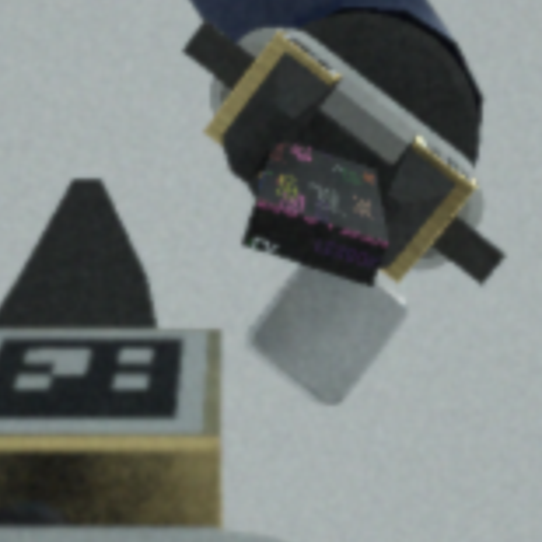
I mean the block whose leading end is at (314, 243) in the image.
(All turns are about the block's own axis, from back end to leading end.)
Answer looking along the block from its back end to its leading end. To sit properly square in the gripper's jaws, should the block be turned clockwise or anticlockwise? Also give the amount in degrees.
Anticlockwise, 20°
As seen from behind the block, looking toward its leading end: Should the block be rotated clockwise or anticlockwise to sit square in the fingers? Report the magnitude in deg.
Anticlockwise, 20°
